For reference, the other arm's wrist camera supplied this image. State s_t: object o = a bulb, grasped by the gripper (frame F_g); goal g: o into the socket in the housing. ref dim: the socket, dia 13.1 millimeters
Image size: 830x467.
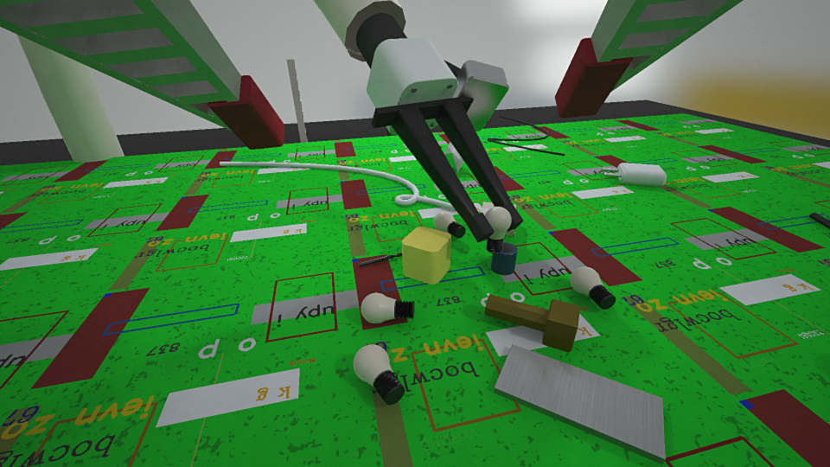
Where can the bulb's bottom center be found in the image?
[493, 249]
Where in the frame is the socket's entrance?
[505, 248]
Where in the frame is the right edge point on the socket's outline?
[514, 249]
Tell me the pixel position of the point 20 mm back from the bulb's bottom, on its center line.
[496, 226]
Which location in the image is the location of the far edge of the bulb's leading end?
[494, 246]
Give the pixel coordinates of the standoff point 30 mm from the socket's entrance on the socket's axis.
[509, 213]
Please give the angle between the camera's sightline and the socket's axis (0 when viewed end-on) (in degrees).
59
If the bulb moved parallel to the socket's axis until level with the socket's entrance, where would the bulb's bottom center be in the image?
[493, 252]
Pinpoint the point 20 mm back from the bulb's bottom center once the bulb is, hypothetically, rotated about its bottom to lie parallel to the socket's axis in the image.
[496, 226]
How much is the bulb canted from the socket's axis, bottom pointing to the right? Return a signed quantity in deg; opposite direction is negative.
0
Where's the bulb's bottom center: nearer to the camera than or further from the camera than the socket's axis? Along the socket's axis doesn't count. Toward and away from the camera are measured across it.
nearer
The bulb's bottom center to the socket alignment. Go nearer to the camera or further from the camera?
further
